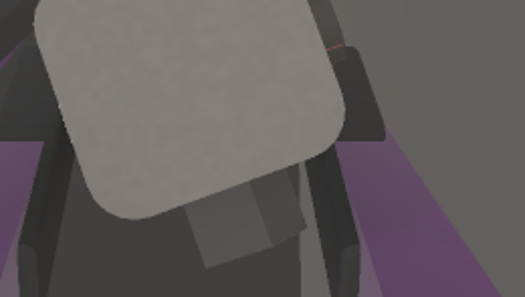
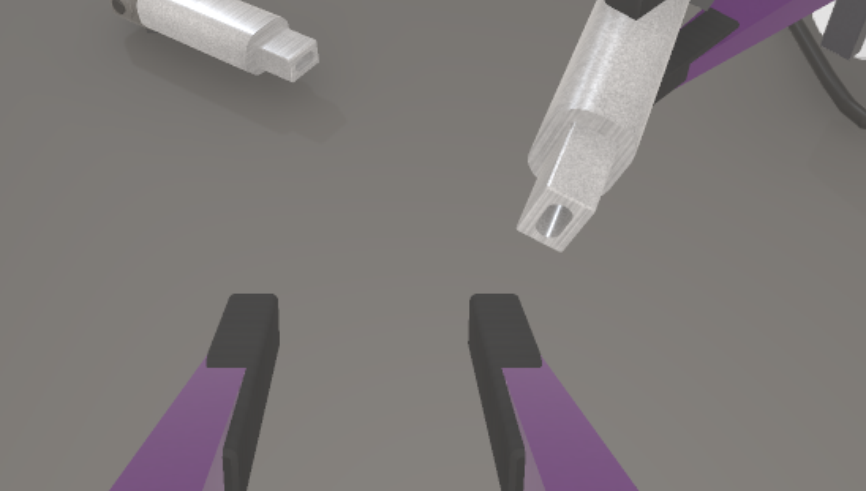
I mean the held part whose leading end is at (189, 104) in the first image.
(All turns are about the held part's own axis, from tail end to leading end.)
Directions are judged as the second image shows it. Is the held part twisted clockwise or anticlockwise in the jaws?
Clockwise
